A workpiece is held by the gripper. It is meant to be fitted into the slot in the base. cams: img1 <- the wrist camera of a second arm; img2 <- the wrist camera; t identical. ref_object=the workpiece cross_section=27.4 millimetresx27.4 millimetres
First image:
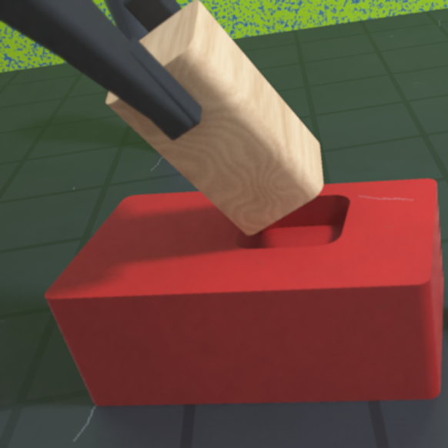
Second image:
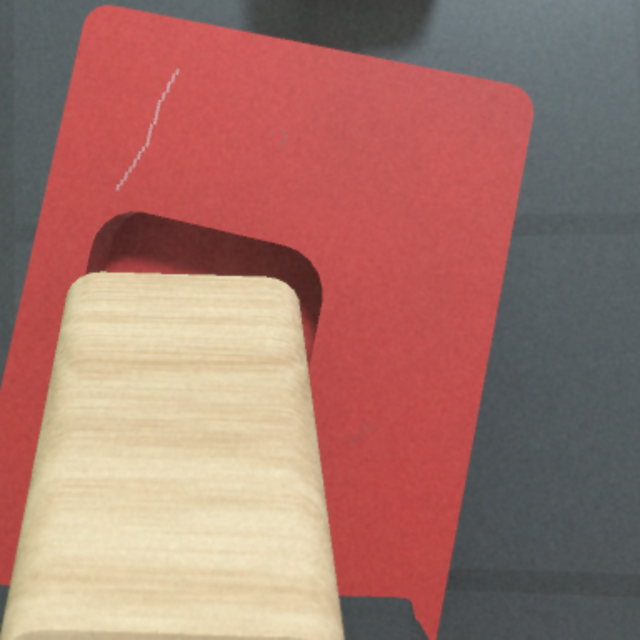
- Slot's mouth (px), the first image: (294, 220)
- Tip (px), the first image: (282, 187)
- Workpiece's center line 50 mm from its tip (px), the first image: (154, 51)
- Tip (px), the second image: (180, 373)
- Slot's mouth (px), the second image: (188, 348)
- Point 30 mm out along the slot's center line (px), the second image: (134, 387)
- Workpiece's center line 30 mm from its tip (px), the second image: (174, 568)
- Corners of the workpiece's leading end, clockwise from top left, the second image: (65, 270), (302, 278), (289, 470), (66, 463)
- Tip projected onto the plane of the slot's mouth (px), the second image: (198, 359)
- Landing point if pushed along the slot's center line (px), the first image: (290, 223)
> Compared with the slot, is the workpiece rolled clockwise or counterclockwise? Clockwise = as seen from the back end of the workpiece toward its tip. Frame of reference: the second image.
Counterclockwise
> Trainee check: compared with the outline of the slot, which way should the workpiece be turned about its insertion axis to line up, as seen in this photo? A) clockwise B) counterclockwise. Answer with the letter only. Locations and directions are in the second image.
A
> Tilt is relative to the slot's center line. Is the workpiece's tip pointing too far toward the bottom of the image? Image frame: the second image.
No
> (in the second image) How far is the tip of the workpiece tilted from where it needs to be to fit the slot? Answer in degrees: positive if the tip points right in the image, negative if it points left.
-9°
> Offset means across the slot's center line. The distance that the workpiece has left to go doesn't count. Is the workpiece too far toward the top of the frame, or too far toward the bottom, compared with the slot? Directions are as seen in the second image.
Too far toward the bottom
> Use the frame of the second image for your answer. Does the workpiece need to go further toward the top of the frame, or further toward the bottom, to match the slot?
Further toward the top
